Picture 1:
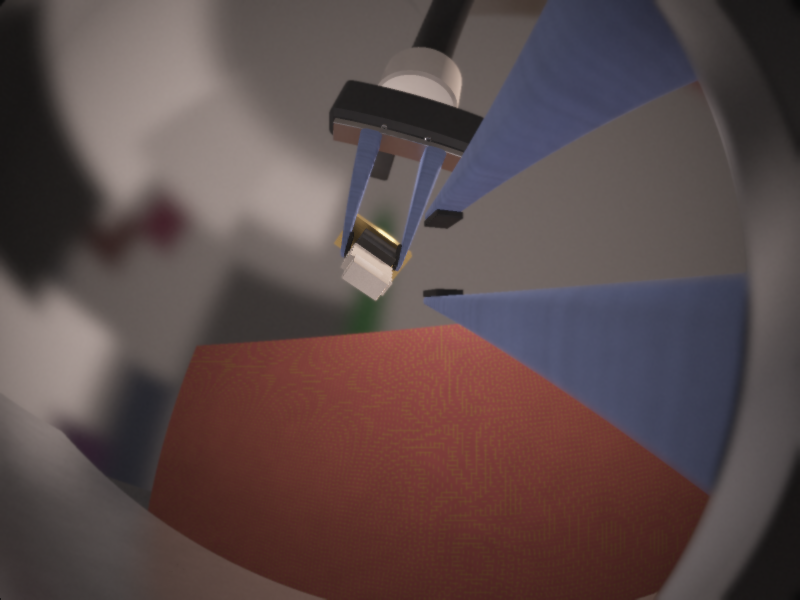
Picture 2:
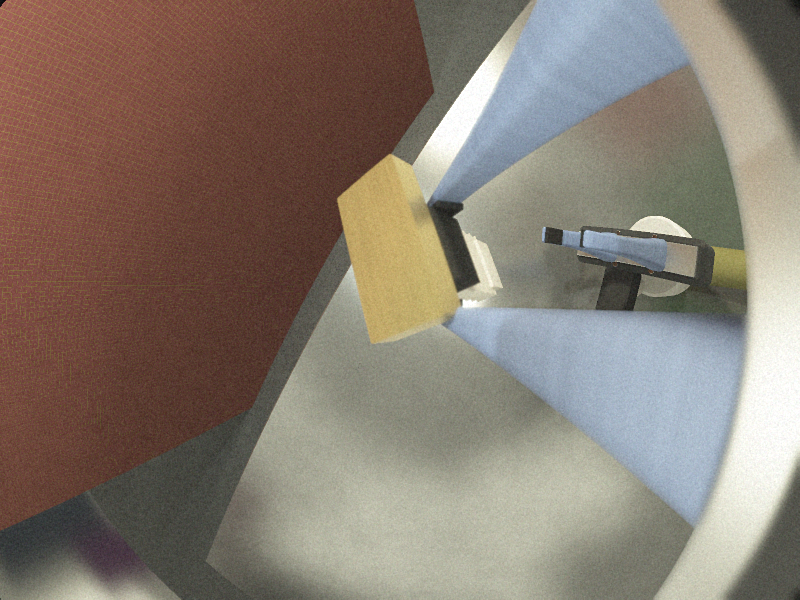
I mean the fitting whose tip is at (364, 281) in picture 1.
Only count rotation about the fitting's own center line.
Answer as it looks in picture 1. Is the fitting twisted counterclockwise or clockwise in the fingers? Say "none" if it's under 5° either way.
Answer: clockwise
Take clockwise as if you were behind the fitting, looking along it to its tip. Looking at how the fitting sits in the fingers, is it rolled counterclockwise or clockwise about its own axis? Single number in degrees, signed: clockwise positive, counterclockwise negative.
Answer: -21
